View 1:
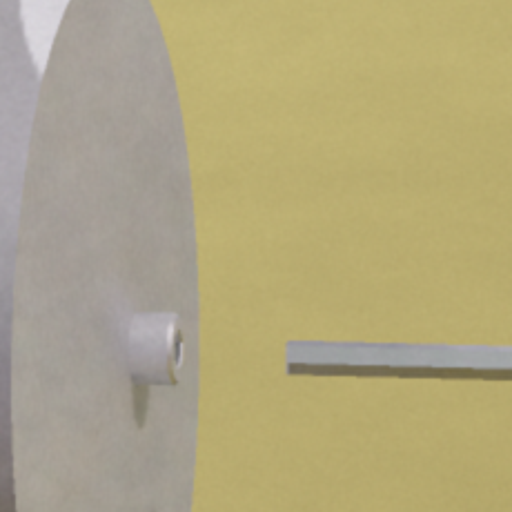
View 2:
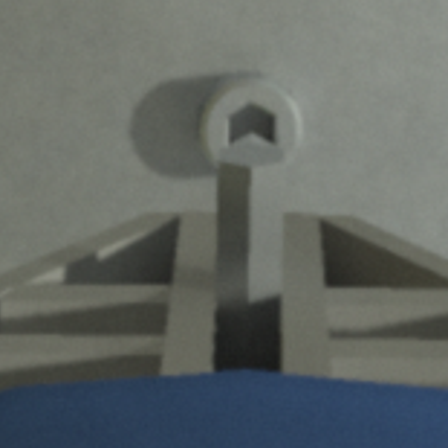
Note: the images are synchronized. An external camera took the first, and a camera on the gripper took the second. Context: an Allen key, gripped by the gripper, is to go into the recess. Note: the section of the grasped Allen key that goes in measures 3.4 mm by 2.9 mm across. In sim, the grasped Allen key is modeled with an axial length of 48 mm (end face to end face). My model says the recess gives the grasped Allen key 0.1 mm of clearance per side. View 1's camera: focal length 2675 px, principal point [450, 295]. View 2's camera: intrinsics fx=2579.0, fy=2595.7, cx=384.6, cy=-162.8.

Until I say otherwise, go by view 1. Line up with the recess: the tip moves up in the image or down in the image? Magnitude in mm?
up, 1 mm

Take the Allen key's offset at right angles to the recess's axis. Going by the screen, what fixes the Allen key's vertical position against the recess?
Bring it higher

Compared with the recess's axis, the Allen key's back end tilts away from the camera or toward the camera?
away

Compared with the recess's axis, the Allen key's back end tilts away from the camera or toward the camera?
away

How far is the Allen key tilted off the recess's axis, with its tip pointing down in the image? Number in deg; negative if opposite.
-1
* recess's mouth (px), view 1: [178, 349]
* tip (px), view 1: [286, 357]
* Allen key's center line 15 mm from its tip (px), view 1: [445, 361]
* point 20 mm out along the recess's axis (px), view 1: [388, 351]
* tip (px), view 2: [251, 157]
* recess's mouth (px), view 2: [251, 130]
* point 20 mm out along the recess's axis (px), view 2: [274, 185]
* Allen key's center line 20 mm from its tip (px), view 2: [248, 278]
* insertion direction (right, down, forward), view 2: [-0.12, -0.05, 0.99]
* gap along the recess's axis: 10 mm
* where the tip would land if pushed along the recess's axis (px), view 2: [240, 131]
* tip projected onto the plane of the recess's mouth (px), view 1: [179, 356]

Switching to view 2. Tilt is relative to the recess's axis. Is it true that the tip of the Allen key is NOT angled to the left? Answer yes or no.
yes

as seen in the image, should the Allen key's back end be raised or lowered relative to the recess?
it should be raised.
